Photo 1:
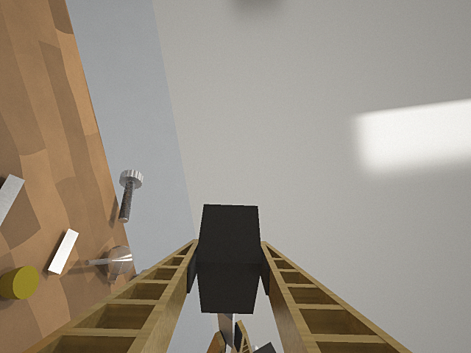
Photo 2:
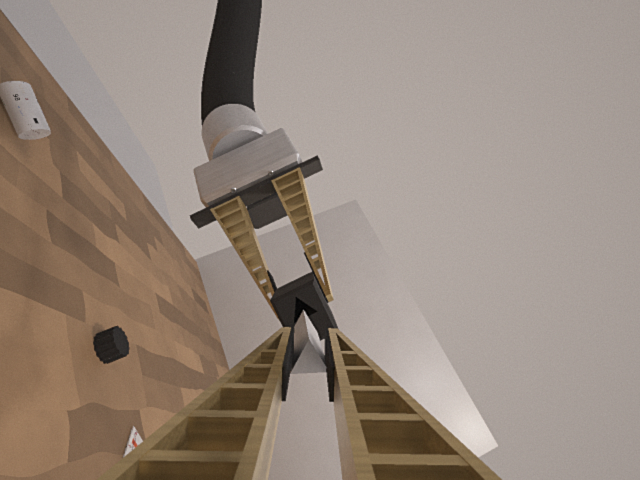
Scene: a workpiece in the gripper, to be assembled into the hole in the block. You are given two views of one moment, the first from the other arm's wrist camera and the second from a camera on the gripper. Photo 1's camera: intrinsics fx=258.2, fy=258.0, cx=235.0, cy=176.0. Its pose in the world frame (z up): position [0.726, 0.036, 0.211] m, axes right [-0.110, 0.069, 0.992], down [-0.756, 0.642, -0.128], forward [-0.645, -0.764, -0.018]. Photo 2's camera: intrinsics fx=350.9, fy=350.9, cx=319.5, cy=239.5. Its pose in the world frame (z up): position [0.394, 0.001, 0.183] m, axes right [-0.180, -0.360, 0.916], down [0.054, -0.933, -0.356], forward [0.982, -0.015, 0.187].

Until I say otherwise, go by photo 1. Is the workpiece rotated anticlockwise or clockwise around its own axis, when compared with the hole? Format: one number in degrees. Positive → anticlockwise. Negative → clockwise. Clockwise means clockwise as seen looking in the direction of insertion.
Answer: -25
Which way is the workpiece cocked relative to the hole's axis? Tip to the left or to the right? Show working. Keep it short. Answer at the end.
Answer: Tip at [227, 309]
50 mm back along its center line: [229, 338]
If it were straight, that would be at [226, 338]
The difference has a component of 2.6 px to the right
At about 1.32 px/mm, that's 2.6 / 1.32 = 2.0 mm
Its back end leans asin(2.0 / 50) = 2° that way, so its tip points to the left
Final answer: Left
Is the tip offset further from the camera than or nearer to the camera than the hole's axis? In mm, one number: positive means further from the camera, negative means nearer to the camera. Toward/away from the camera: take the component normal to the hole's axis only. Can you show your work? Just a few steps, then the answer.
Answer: Tip at [227, 309], hole at [228, 291]
Gap along the axis ≈ 27.4 mm
Pushed straight in, it lands at [228, 288]
Its miss has a component of 2.9 px further from the camera
Scale that way ≈ 1.74 px/mm
Offset = 2.9 / 1.74 = 1.7 mm
Final answer: 1.7
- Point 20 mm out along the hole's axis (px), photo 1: [227, 307]
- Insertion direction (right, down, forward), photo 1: [0.03, -0.77, -0.64]
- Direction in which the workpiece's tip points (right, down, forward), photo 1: [0.00, -0.77, -0.64]
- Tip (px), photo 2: [303, 325]
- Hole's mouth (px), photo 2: [302, 310]
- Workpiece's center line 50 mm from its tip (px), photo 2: [309, 360]
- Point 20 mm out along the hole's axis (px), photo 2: [302, 318]
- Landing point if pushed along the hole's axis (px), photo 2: [303, 313]
